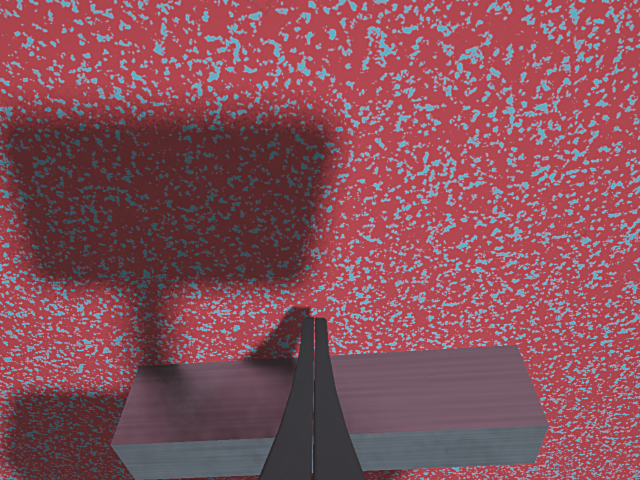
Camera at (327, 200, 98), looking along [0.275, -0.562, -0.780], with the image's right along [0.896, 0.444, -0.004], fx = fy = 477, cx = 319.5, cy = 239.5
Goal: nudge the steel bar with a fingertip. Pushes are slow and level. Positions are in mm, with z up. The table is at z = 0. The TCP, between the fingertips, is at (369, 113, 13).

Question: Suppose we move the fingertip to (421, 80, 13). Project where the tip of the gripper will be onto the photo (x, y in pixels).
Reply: (412, 428)

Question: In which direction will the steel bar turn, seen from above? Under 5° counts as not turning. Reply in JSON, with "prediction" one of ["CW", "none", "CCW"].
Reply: {"prediction": "CW"}

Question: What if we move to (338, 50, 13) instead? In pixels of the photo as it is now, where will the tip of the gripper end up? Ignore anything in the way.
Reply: (144, 411)

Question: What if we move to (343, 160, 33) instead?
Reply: (299, 199)
